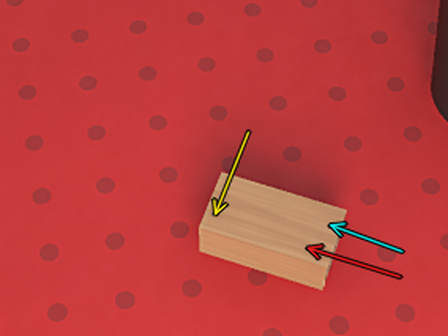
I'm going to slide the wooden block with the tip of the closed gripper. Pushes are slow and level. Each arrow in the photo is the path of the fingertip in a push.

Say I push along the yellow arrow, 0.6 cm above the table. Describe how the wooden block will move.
It slides, and turns counterclockwise by about 45° (seen from above).
